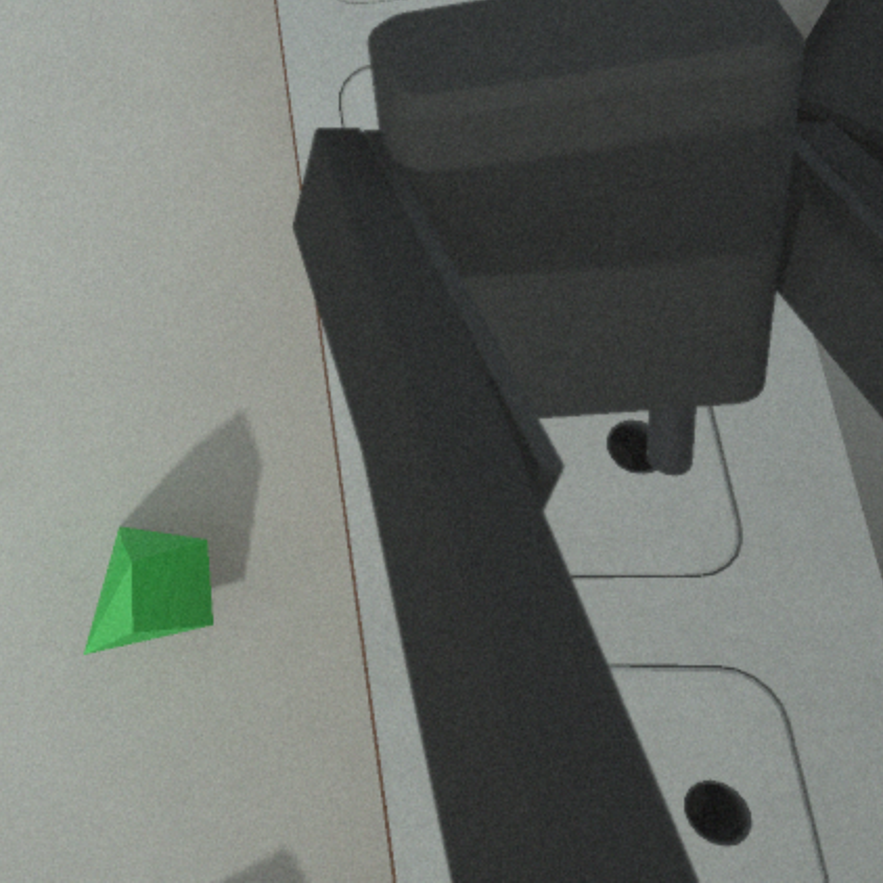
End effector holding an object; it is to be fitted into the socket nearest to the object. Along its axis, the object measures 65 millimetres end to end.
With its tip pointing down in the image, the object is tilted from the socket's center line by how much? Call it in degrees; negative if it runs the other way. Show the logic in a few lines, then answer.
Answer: Tip at (576, 467)
50 mm back along its center line: (571, 152)
If it were straight, that would be at (672, 412)
The difference has a component of 283.9 px up in the image
At about 11.55 px/mm, that's 283.9 / 11.55 = 24.6 mm
Its tail end leans asin(24.6 / 50) = 29° that way, so its tip points down in the image
Answer: 29
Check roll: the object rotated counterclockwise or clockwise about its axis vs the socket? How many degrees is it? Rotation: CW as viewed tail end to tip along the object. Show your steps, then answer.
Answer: Across its tip, its midline runs from (467, 474) to (690, 460)
Matched to the socket, that would run from (467, 472) to (691, 462)
So it's rolled about 2° counterclockwise
Answer: 2° counterclockwise
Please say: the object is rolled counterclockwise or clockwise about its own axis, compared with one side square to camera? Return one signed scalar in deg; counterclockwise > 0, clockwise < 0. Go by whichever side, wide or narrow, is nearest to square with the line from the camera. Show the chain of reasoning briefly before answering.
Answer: Across its tip, its midline runs from (467, 474) to (690, 460)
Square to the camera, that would run from (465, 454) to (695, 481)
So it's rolled about 13° counterclockwise
Answer: 13
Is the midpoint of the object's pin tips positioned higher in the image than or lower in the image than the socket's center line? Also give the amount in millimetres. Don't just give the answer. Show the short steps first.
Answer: Tip at (576, 467), socket at (550, 449)
Gap along the axis ≈ 12.8 mm
Pushed straight in, it lands at (560, 476)
Its miss has a component of 27.6 px down in the image
Scale that way ≈ 8.49 px/mm
Offset = 27.6 / 8.49 = 3.3 mm
Answer: 3.3 mm lower
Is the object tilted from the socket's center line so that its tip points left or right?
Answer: right
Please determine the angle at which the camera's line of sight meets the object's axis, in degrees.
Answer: 35
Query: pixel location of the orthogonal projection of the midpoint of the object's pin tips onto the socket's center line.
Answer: (566, 438)
